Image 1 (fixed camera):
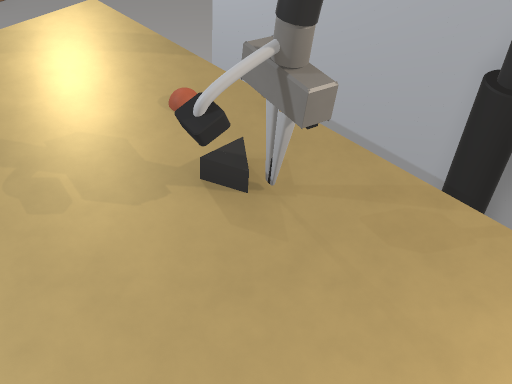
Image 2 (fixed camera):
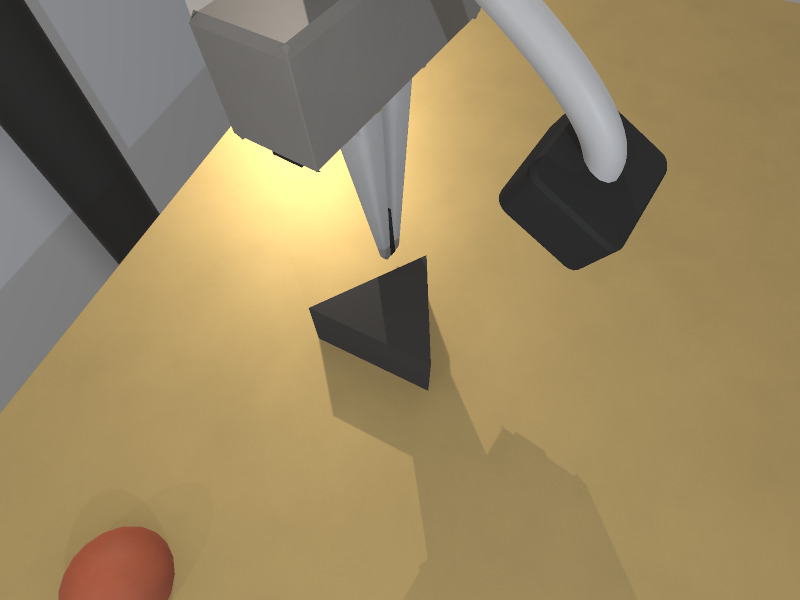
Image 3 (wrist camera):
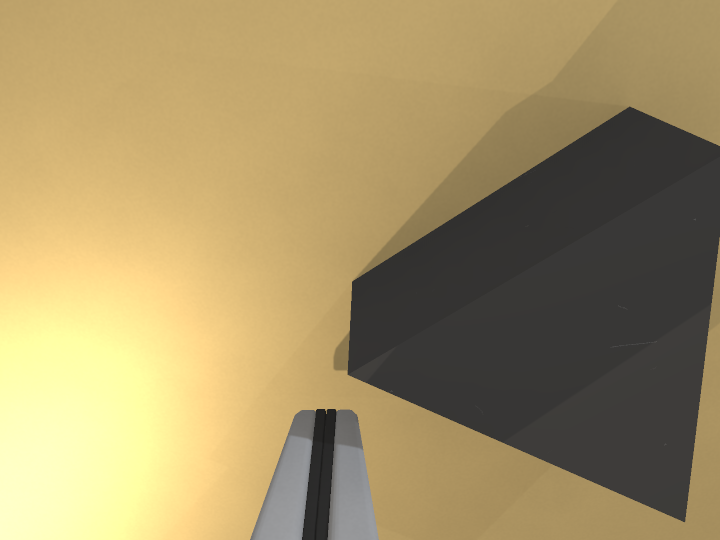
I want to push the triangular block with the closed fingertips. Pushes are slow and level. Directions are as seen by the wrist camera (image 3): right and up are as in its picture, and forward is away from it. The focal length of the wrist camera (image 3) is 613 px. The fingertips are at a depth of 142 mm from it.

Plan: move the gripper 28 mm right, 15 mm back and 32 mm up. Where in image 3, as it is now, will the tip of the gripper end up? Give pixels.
(459, 280)

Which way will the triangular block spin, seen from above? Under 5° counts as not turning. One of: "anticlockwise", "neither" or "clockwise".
clockwise
